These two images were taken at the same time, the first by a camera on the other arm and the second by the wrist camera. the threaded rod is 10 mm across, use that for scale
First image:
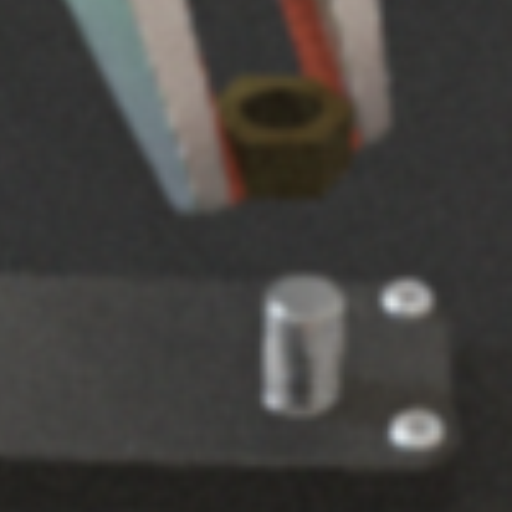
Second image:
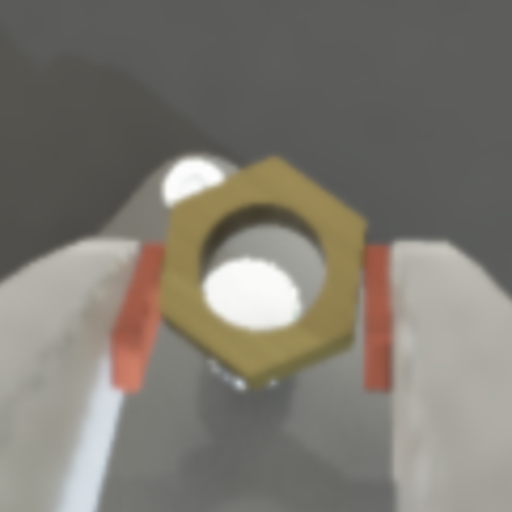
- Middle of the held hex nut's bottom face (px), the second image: (266,285)

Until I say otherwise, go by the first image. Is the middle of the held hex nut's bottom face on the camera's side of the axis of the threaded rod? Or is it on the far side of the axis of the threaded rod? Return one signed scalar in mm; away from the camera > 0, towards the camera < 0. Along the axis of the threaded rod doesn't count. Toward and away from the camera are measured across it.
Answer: 0.4
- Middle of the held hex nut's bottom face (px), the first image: (279,167)
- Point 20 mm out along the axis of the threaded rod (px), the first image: (312,168)
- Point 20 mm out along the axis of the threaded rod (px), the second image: (234,251)
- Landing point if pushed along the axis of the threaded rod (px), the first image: (274,293)
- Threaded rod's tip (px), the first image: (305,296)
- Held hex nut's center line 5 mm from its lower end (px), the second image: (264,273)
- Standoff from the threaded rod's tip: 19.7 mm

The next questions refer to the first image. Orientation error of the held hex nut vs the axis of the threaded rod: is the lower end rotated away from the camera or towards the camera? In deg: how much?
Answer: Towards, 3°

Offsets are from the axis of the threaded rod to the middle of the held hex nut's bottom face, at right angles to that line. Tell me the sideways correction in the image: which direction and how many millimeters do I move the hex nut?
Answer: Right, 4.1 mm

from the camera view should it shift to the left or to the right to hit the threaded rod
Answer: to the right
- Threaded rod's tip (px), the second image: (246,306)
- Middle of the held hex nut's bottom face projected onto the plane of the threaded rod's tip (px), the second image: (275,336)
